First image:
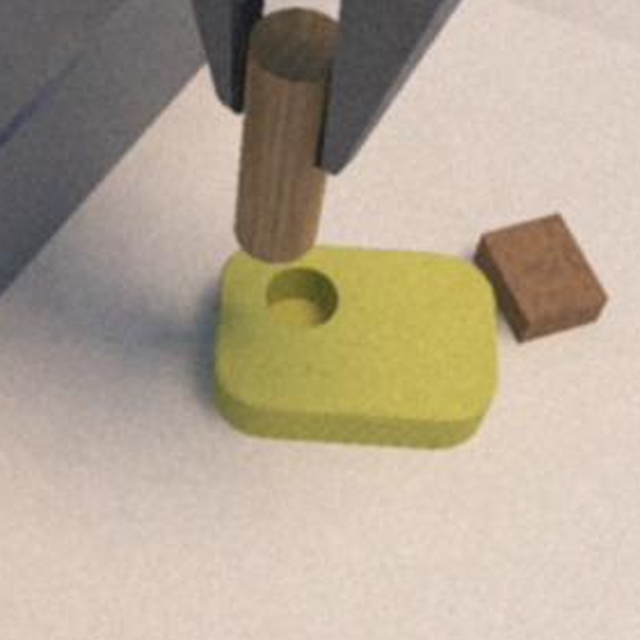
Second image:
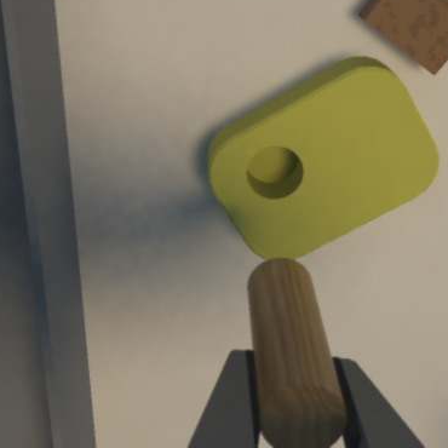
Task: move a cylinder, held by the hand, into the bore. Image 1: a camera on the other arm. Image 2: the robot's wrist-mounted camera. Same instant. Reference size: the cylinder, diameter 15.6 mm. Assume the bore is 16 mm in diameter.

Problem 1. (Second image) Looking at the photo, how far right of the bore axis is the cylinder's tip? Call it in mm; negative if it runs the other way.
-4.4

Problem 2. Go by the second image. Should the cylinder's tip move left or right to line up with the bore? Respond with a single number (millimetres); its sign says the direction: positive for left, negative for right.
-4.4

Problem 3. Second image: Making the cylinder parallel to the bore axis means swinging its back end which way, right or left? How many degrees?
0 degrees

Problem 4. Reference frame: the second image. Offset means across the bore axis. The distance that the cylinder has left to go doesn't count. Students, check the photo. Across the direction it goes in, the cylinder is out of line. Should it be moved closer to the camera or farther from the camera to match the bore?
Closer

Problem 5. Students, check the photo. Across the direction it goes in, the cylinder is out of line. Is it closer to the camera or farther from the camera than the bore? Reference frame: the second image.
Farther
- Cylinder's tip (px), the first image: (275, 229)
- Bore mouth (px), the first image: (302, 297)
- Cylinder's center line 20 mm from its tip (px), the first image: (284, 160)
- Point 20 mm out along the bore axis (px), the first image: (311, 243)
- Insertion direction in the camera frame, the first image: [-0.05, 0.48, 0.87]
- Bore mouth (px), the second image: (275, 172)
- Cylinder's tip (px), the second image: (279, 286)
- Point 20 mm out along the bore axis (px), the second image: (281, 200)
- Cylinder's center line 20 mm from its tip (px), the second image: (287, 333)
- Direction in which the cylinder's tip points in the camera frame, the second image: [0.01, -0.35, 0.94]
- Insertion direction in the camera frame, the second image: [0.01, -0.35, 0.94]
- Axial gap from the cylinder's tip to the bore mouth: 39.2 mm
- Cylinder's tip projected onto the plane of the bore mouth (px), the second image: (268, 219)
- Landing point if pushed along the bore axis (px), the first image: (260, 339)

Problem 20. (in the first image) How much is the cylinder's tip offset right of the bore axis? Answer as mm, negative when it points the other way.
-7.4

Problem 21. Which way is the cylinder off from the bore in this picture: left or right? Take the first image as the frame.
left
